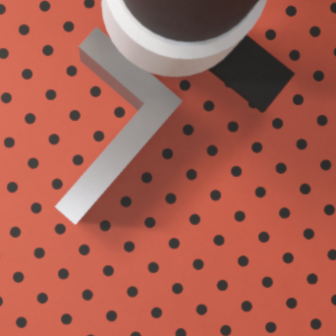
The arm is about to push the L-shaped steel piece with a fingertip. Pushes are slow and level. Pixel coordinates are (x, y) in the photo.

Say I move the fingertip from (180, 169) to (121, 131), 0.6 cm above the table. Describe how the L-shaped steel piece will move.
It slides along with almost no turn.
